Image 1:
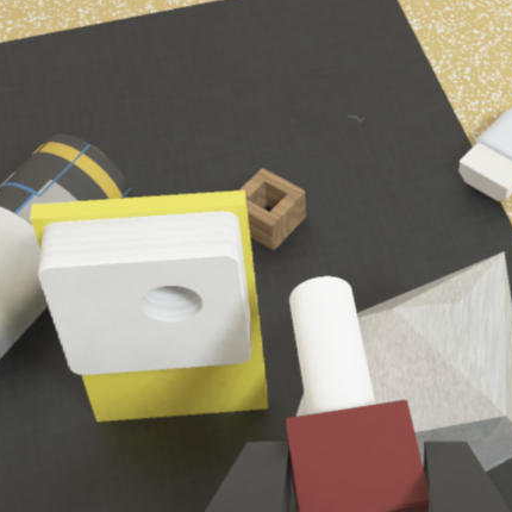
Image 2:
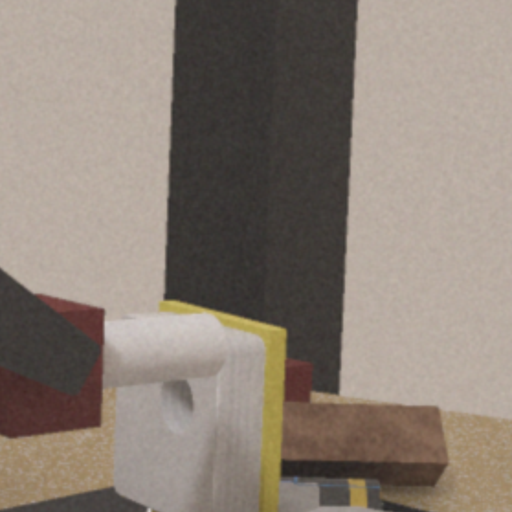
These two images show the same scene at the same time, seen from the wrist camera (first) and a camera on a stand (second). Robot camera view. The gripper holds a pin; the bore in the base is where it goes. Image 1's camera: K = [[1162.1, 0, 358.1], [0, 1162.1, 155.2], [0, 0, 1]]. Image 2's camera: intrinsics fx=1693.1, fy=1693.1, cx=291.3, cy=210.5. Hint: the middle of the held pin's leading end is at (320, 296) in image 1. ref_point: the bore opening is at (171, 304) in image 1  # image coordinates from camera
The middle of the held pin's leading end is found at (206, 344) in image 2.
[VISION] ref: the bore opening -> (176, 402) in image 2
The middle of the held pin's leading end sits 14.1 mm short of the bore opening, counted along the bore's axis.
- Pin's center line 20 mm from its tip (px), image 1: (336, 381)
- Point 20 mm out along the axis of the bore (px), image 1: (169, 383)
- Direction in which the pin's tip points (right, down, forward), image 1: [-0.17, -0.73, 0.66]
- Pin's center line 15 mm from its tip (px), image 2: (145, 351)
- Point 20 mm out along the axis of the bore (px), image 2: (96, 410)
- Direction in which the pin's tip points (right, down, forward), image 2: [0.75, -0.03, 0.66]
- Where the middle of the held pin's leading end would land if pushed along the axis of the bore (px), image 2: (265, 340)
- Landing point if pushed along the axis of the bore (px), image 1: (316, 240)
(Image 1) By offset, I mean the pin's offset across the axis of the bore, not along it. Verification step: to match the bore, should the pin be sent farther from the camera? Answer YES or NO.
YES
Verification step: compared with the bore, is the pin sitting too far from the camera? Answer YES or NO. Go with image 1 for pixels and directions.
NO
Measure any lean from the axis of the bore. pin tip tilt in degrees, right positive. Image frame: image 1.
-5.0
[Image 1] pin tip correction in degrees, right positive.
5.0
